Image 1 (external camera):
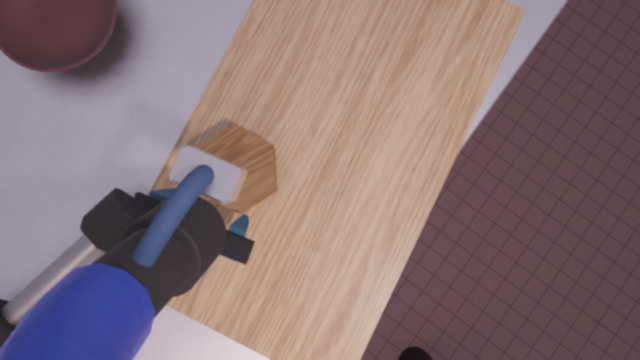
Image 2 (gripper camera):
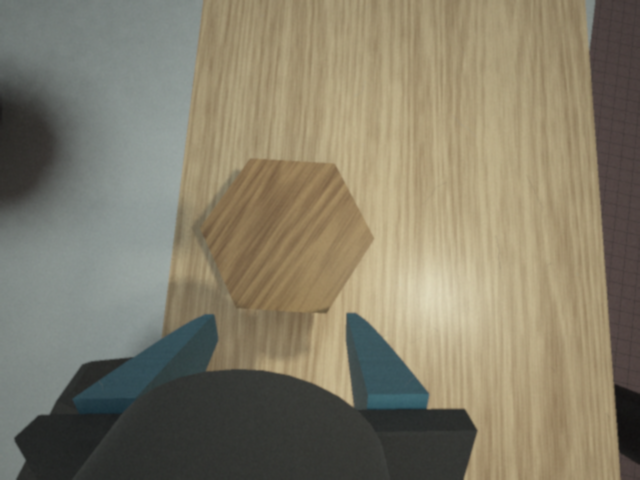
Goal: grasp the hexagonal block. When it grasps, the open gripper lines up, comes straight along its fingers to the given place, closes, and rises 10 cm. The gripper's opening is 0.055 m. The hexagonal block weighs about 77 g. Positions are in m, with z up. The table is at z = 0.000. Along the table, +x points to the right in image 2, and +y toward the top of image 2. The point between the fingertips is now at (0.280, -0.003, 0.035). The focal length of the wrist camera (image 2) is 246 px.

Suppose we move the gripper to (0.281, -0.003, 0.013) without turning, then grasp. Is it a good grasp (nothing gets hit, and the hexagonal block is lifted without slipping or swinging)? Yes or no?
No

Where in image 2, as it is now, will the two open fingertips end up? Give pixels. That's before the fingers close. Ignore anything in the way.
(235, 315) and (342, 314)
